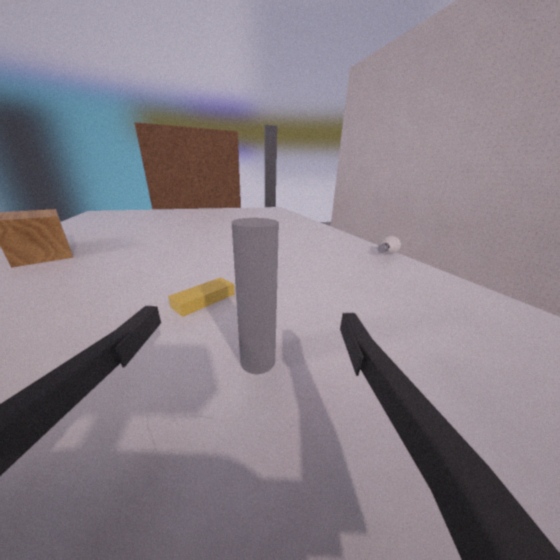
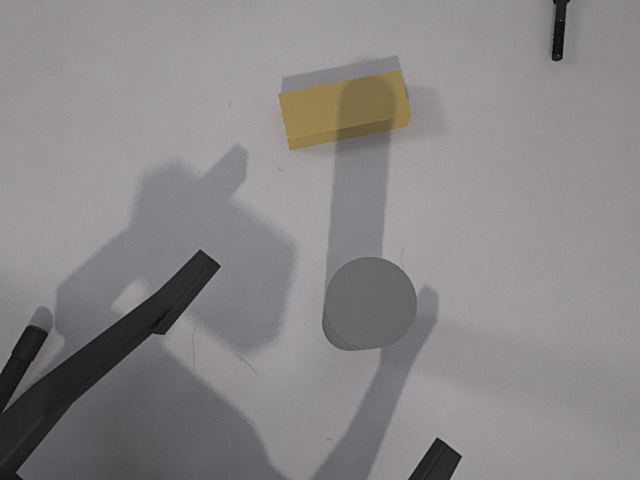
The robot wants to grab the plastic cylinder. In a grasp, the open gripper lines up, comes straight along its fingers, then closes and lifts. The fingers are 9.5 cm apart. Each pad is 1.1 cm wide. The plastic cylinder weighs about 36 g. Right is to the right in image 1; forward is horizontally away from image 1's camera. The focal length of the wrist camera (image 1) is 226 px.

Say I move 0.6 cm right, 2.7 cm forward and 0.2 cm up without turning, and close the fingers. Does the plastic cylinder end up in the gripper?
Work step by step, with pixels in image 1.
Open fingertips: [188, 287] and [340, 293]
Their height above the table: 4.7 cm
Way in: clear.
The fingers overlap it by 2.3 cm from their tips.
Width at the pads: 2.3 cm
Once gripped, the pads press on it head-on.
Weight: about 36 g
Center of mass: [256, 301]
The pads can hold that.
Answer: Yes.

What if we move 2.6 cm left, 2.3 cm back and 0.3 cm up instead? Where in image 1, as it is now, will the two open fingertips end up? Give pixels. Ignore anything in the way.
[70, 338] and [293, 346]

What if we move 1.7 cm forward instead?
[173, 298] and [333, 304]

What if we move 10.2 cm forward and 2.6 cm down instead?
[215, 278] and [311, 281]
